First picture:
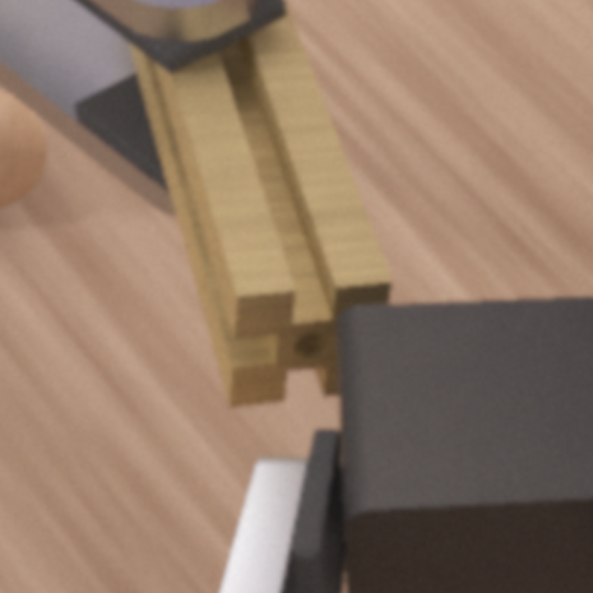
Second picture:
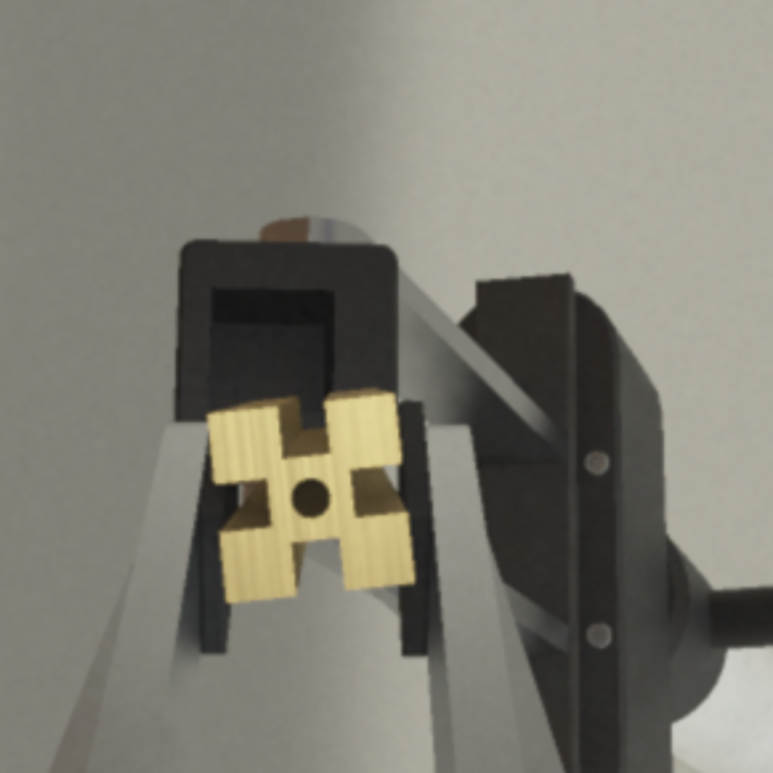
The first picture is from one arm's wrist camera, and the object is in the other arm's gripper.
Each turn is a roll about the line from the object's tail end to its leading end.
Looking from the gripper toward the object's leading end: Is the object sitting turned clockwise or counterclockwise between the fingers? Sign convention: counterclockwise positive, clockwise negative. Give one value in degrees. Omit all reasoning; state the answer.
7
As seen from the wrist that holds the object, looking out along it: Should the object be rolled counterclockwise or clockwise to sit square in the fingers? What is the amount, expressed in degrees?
clockwise, 7°
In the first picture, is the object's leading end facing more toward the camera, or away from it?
toward
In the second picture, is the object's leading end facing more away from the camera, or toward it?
away
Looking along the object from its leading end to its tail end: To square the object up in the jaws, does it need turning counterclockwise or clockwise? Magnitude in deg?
counterclockwise, 7°
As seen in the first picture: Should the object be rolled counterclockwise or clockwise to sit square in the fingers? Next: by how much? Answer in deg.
counterclockwise, 7°
